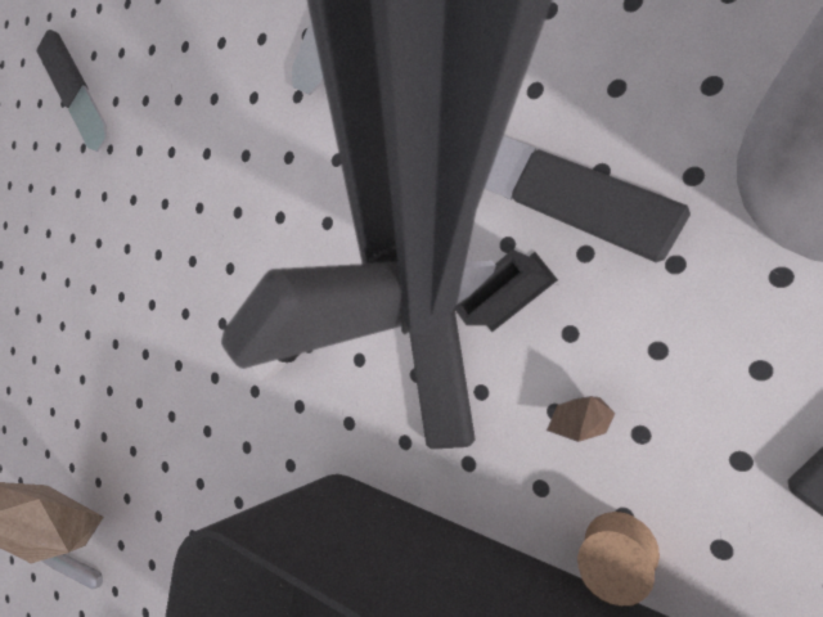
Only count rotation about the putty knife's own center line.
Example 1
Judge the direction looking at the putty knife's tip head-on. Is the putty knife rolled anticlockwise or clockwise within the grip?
anticlockwise
